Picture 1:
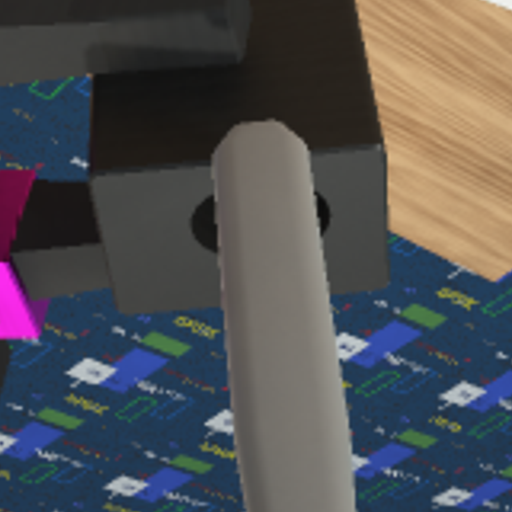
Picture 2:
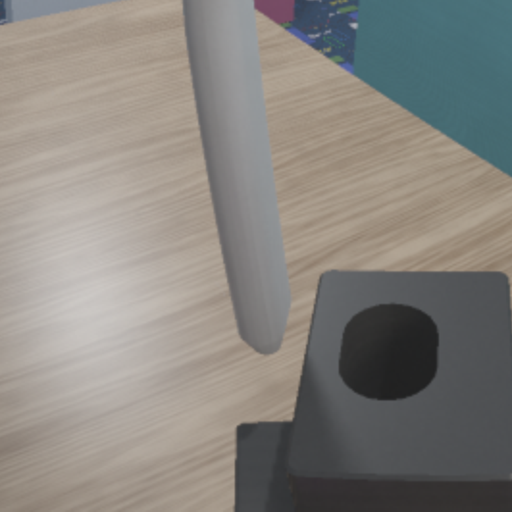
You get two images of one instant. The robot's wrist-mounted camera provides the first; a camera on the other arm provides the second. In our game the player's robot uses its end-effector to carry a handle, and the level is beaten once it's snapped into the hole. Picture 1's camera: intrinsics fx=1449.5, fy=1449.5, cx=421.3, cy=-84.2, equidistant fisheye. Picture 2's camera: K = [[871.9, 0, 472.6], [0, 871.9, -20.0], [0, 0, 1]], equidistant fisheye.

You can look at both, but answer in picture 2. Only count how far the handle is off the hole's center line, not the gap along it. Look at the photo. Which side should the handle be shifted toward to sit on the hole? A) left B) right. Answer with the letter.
B

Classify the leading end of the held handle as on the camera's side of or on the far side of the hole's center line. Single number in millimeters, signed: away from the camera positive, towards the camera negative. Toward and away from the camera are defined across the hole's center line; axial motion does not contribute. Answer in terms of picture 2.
4.0

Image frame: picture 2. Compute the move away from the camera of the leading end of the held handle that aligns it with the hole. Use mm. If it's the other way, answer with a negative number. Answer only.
-4.0
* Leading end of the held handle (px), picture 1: (257, 133)
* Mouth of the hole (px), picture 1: (260, 221)
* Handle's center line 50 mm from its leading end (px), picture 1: (297, 482)
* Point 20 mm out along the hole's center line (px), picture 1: (273, 341)
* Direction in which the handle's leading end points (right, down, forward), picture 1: [-0.16, -0.55, 0.82]
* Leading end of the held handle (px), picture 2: (269, 336)
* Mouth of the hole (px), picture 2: (389, 349)
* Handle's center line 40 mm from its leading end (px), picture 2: (225, 63)
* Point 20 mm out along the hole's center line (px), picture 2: (380, 228)
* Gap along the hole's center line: 0.8 mm
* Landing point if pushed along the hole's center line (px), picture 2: (270, 340)
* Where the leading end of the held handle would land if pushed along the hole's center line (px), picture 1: (257, 128)

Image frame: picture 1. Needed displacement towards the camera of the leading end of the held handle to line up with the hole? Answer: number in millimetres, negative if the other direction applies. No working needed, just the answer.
-15.6
